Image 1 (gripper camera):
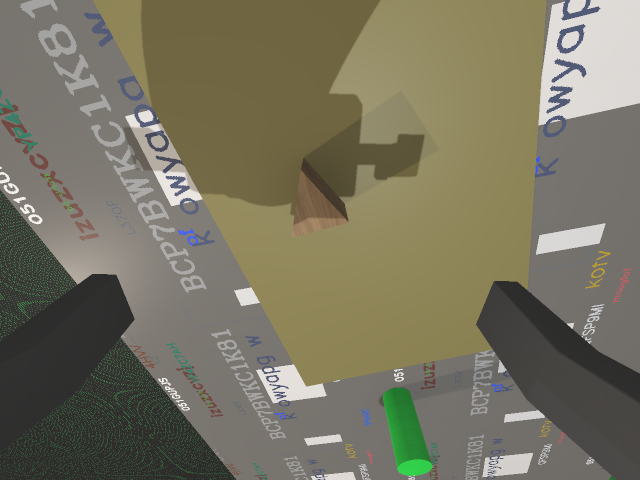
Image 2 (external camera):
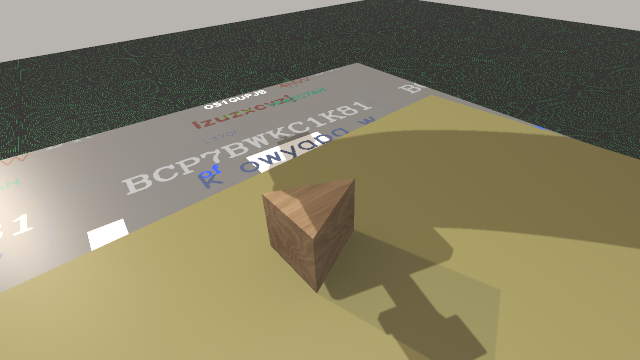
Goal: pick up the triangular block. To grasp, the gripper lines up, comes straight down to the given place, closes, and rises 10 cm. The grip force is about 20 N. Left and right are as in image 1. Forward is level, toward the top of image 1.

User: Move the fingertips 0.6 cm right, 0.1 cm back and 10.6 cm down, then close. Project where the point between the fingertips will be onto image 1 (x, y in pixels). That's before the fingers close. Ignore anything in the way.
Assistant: (323, 189)

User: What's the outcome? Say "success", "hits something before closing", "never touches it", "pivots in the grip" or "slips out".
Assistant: success

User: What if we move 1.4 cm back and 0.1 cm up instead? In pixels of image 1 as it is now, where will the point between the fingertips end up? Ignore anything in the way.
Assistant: (307, 338)

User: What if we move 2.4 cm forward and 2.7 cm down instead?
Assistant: (308, 195)

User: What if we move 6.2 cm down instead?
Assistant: (311, 217)

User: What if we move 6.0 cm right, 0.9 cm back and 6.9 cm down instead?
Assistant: (424, 227)
